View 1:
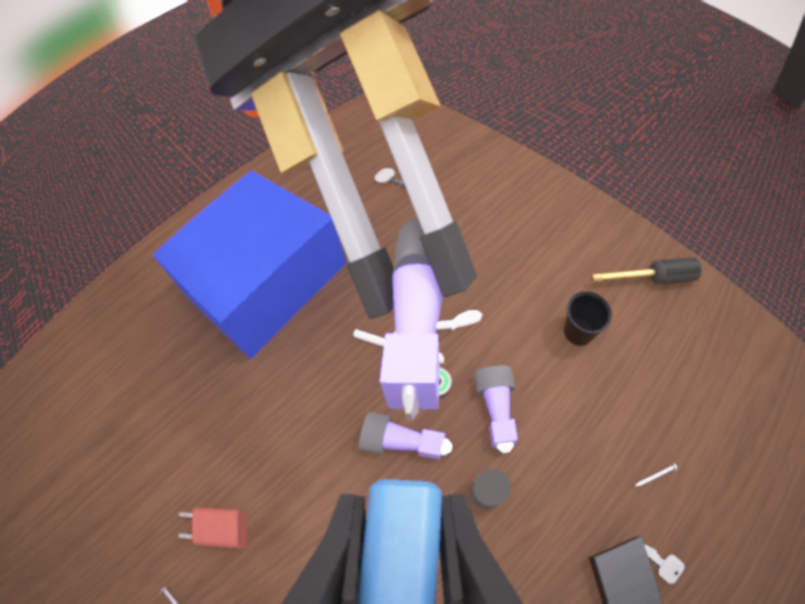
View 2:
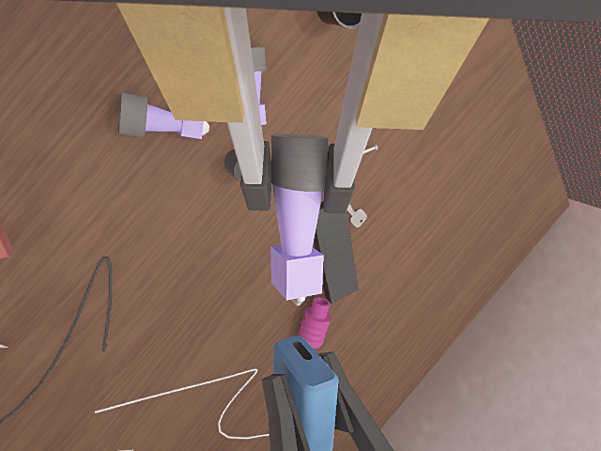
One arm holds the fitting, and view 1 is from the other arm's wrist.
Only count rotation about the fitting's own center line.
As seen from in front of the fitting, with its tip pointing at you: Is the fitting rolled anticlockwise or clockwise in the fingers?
clockwise

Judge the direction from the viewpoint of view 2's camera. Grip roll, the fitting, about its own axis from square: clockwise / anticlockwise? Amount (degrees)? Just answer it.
24° anticlockwise

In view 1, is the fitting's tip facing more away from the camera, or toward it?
toward

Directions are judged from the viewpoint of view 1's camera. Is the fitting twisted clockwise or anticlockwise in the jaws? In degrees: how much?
24° clockwise
